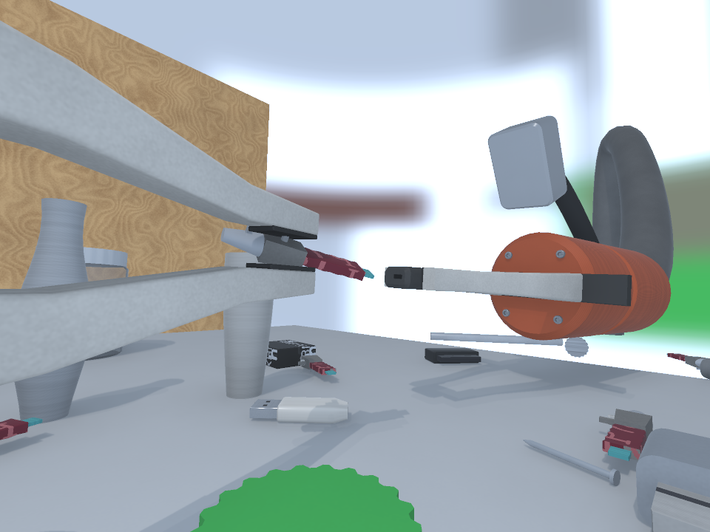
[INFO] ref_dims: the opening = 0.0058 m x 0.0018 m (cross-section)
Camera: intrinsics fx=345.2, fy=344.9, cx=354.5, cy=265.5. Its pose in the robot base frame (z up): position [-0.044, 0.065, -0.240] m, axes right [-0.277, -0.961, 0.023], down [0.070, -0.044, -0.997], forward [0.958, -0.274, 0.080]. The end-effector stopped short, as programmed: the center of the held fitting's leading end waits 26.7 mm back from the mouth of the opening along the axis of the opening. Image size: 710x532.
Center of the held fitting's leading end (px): [371, 274]
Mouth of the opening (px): [397, 276]
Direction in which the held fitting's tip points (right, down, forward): [0.84, 0.23, 0.49]
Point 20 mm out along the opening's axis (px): [361, 274]
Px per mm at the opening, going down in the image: 2.2
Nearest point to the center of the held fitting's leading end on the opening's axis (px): [347, 273]
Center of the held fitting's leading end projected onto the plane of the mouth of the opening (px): [423, 277]
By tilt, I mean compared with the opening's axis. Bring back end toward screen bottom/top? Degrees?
Toward screen bottom, 10°
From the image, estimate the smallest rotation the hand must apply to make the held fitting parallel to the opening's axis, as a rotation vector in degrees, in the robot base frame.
[-10, -3, 2]
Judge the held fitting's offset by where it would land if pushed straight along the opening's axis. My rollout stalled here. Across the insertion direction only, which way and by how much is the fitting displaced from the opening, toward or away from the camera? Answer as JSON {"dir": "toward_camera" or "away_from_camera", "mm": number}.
{"dir": "toward_camera", "mm": 16.9}
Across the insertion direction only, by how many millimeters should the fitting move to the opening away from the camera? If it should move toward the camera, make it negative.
+16.9 mm
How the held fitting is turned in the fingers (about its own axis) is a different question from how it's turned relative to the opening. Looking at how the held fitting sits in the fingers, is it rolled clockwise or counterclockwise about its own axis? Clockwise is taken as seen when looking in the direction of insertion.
Clockwise
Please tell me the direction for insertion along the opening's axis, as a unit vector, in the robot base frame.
[0.29, -0.96, 0.00]
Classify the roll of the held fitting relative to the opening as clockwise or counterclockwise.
Clockwise
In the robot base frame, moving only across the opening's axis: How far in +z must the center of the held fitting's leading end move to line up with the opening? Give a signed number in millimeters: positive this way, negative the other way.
1.0
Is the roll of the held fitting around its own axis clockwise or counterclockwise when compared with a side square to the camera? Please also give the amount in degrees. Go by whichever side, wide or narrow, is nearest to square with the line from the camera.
Unclear from this view: somewhere between 36° clockwise and 4° clockwise. A closer look or another angle would help.
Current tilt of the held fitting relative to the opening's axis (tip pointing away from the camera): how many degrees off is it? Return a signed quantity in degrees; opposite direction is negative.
-2
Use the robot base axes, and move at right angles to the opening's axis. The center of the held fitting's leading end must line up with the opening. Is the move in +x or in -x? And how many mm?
16.1 mm +x
